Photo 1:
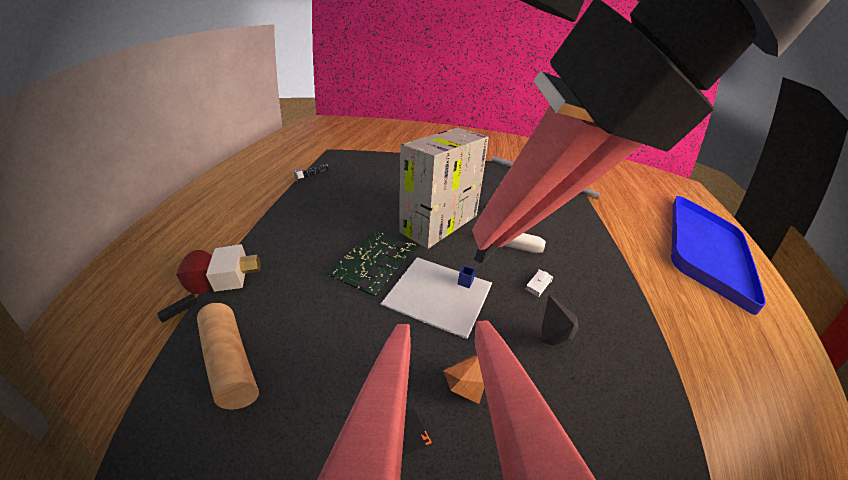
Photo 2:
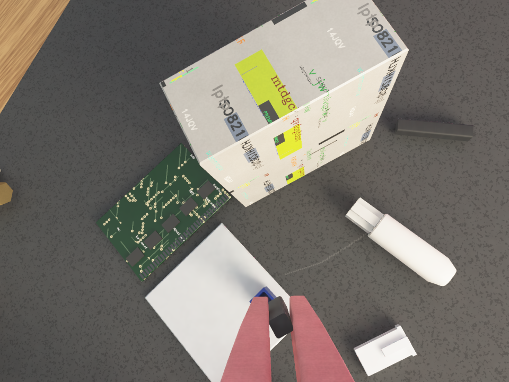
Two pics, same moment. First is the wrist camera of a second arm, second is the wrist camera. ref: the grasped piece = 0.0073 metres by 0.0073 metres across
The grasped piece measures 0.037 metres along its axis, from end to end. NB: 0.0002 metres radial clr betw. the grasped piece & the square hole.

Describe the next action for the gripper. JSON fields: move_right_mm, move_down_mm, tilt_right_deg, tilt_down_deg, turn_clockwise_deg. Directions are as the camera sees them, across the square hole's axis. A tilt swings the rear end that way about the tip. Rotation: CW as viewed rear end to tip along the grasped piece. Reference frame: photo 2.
{"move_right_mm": -8.2, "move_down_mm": -0.7, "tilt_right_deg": -7, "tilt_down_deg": -5, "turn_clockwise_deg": -15}

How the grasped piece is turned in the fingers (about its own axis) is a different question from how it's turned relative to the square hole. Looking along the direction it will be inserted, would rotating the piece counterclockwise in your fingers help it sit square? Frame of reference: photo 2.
No

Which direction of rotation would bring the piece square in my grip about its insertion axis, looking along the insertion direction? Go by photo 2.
Clockwise

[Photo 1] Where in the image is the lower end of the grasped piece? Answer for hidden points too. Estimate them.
(479, 259)

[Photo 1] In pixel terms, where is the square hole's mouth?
(467, 271)

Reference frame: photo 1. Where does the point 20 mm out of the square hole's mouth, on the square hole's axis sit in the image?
(471, 250)

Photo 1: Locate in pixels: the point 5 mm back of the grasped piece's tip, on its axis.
(481, 254)

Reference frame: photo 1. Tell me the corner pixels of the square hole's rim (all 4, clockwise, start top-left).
(464, 266), (473, 269), (470, 275), (461, 272)

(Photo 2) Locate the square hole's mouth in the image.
(263, 302)

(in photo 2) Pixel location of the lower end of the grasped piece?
(277, 305)

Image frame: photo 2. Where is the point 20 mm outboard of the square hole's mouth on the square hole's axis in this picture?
(257, 306)

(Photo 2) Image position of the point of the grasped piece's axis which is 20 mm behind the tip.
(279, 315)

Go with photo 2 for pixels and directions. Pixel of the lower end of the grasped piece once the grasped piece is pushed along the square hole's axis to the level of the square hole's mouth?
(279, 303)

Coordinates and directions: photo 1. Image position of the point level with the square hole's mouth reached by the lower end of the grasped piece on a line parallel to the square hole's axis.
(477, 269)
